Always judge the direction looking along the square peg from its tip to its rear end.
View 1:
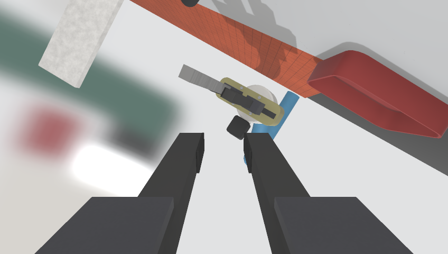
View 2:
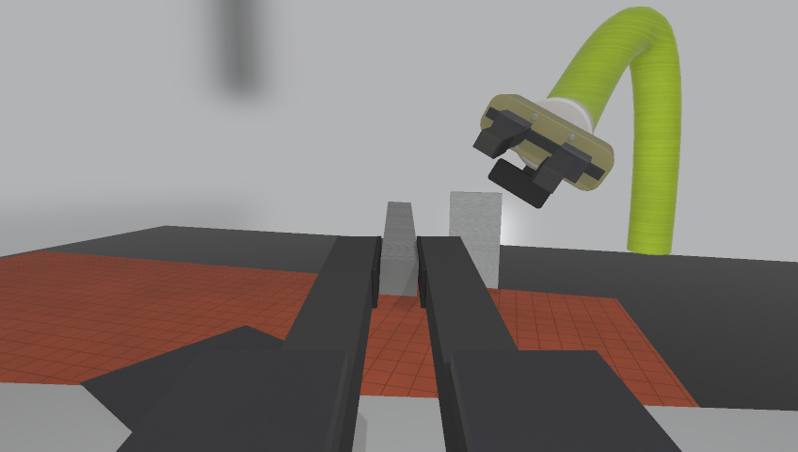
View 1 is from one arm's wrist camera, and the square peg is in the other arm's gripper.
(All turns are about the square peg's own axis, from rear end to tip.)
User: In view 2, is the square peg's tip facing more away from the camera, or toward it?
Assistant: away

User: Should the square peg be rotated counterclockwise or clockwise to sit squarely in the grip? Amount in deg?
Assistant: clockwise, 3°
